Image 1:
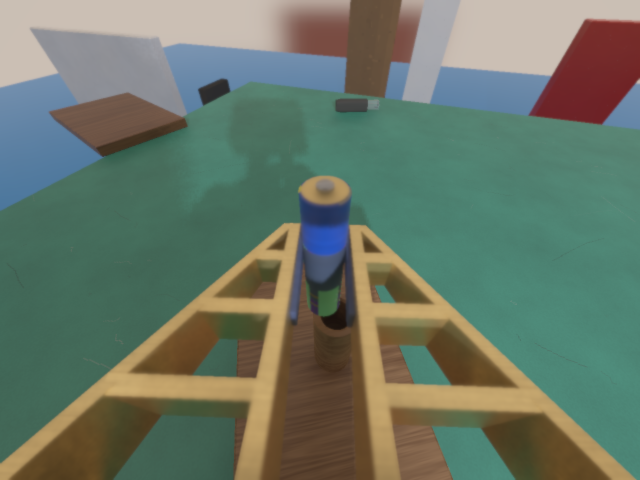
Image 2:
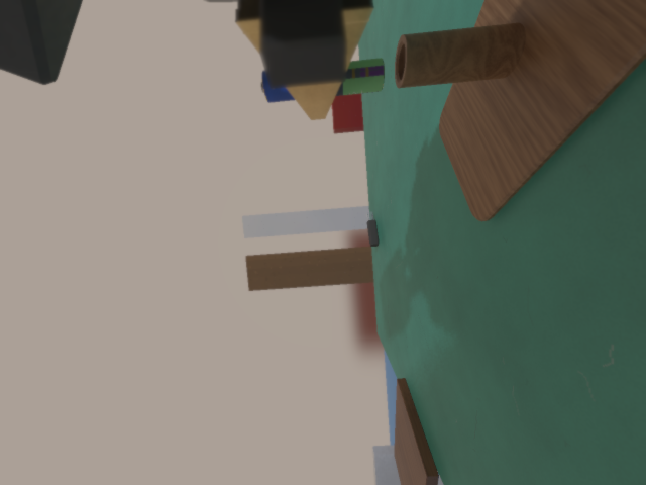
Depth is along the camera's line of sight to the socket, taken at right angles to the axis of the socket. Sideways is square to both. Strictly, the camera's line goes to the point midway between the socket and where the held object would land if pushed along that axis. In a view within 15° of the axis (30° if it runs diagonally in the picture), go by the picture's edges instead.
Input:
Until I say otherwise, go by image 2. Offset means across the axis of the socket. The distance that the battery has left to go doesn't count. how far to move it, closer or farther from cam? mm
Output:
farther, 3 mm

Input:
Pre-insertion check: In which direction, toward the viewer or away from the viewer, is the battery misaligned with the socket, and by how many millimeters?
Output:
Toward the viewer, 3 mm

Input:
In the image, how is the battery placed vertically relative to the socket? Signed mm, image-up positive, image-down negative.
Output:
-3 mm

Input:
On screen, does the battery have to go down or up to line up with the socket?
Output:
Up
